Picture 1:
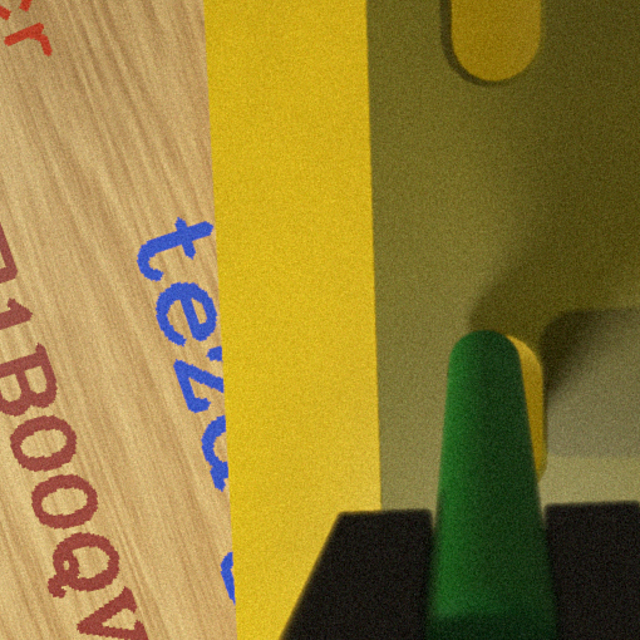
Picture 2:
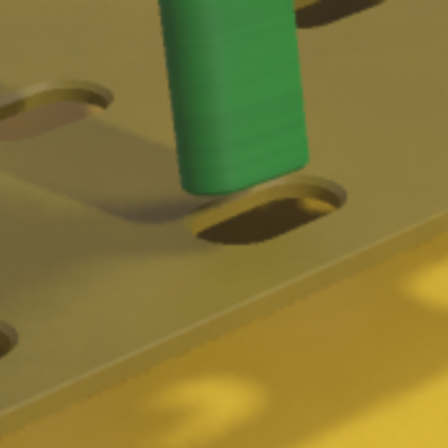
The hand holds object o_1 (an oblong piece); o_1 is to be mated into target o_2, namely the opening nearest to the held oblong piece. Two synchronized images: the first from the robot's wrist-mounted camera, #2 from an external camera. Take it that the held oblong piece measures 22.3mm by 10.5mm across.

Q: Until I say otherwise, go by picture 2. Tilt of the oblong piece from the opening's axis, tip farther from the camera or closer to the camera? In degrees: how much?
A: Closer, 11°

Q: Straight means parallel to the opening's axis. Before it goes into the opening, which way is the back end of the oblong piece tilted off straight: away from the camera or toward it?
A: The back end is tilted 11° away from the camera.

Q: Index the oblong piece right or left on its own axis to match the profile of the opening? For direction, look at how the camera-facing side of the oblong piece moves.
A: Left

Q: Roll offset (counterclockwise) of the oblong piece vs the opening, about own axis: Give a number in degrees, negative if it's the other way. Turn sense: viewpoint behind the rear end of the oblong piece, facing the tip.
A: +2

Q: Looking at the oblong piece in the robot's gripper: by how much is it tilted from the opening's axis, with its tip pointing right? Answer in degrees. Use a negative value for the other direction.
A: +5

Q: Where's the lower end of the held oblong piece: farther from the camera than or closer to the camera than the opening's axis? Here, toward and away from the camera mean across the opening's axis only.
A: Closer

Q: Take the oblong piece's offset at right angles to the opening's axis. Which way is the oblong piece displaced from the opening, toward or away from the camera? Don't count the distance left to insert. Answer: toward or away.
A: toward
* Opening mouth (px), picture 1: (497, 415)
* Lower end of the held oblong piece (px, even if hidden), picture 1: (486, 400)
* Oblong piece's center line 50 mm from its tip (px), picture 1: (491, 574)
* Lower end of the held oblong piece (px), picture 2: (246, 178)
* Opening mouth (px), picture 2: (266, 208)
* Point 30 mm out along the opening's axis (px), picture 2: (262, 13)
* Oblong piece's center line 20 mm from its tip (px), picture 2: (231, 40)
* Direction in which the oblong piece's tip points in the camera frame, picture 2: [0.10, 0.92, 0.38]
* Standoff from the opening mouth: 6 mm
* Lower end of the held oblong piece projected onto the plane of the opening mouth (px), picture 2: (247, 218)
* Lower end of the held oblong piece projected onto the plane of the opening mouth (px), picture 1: (494, 389)

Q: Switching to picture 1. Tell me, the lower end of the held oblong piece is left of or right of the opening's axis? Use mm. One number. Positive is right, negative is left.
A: 0
